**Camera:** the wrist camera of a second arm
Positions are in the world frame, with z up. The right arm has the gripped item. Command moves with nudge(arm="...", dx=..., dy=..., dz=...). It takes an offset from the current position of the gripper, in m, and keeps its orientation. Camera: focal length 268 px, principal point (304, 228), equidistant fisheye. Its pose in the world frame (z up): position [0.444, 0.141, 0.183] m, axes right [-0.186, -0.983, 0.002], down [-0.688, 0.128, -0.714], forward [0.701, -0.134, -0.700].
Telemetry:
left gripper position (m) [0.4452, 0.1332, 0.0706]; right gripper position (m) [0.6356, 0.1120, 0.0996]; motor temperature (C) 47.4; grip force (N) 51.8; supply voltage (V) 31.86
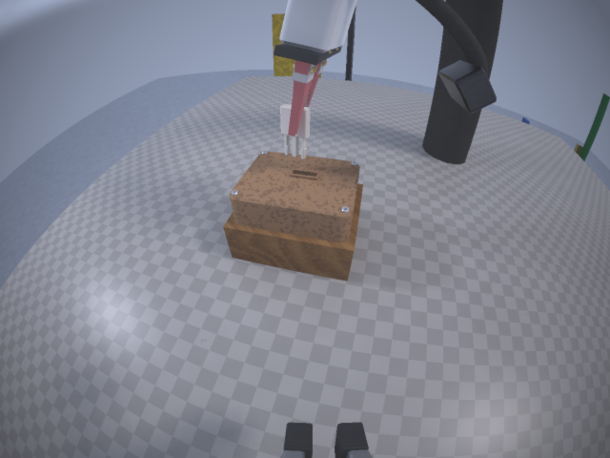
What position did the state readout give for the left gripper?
[0.4452, 0.1332, 0.0706]
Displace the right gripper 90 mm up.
nudge(arm="right", dx=0.0000, dy=0.0000, dz=0.0900)
